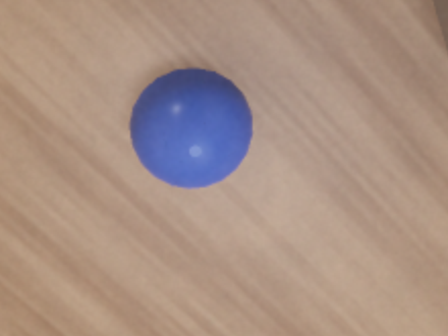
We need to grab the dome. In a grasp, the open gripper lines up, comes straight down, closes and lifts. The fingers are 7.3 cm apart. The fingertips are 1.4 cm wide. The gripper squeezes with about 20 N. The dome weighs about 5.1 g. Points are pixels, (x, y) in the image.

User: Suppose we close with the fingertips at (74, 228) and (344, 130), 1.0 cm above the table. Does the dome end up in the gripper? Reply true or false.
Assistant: false
